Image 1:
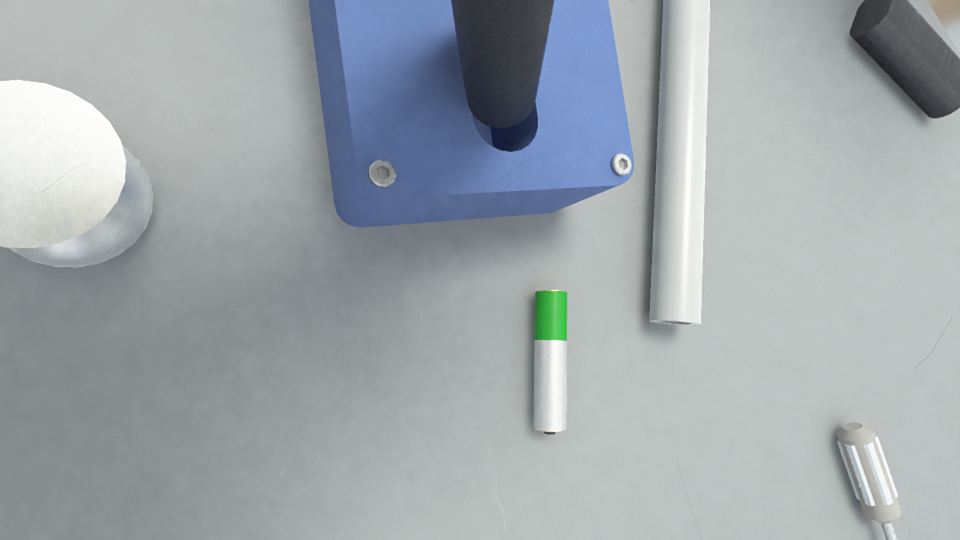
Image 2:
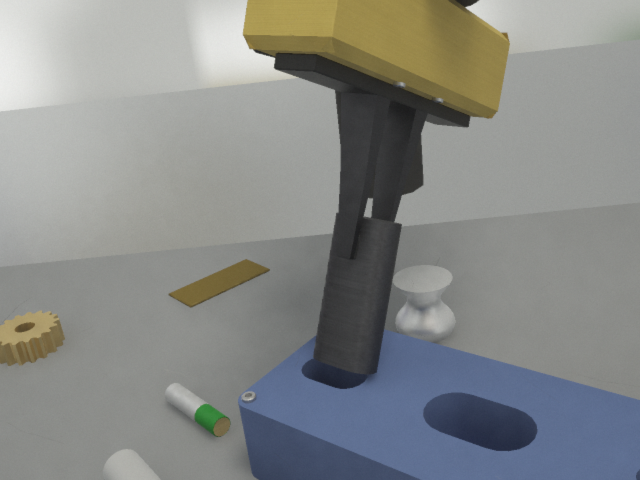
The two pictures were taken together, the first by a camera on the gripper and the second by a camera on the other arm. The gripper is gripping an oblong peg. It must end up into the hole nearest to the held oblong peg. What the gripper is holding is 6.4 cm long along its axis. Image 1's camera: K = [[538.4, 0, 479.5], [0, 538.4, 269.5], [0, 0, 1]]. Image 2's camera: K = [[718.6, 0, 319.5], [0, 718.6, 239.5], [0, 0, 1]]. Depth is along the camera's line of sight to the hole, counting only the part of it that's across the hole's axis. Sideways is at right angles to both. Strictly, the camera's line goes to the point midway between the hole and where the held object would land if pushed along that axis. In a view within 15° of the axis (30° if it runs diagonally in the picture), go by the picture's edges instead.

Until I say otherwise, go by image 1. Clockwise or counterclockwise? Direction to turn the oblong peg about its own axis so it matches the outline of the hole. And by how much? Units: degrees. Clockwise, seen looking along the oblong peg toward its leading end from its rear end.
1° clockwise
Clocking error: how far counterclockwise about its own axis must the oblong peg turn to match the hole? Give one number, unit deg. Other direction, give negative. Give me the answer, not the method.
-1
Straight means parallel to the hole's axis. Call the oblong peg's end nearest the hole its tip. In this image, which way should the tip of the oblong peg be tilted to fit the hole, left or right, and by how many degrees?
Left, 16 degrees
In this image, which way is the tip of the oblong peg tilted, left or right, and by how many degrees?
Right, 16 degrees
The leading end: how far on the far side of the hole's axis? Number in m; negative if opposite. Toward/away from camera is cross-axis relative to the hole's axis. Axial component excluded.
0.0007
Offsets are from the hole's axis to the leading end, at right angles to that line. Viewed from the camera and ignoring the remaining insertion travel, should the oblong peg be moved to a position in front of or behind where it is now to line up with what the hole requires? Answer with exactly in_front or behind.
in_front
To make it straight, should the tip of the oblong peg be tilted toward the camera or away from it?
The tip should be tilted 18° toward the camera.
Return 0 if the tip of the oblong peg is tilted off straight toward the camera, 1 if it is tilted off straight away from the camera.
1
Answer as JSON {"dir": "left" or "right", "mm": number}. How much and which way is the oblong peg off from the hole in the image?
{"dir": "left", "mm": 4.9}
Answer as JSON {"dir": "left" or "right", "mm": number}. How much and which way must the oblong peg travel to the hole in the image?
{"dir": "right", "mm": 4.9}
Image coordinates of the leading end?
[496, 69]
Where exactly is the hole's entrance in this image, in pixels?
[502, 92]
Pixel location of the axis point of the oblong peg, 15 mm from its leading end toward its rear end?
[496, 39]
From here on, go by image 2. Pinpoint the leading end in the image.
[344, 363]
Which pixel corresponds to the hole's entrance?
[334, 371]
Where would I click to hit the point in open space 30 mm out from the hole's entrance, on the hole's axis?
[326, 312]
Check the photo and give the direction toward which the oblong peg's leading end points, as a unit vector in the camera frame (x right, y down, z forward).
[-0.16, 0.98, 0.09]
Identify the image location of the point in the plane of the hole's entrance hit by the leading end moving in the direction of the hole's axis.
[345, 371]
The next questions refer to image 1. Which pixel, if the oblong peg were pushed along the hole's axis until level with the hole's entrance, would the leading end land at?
[490, 76]
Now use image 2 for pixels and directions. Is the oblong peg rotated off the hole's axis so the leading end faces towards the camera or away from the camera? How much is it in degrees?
18° towards
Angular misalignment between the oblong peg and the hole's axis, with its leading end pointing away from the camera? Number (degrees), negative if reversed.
-18
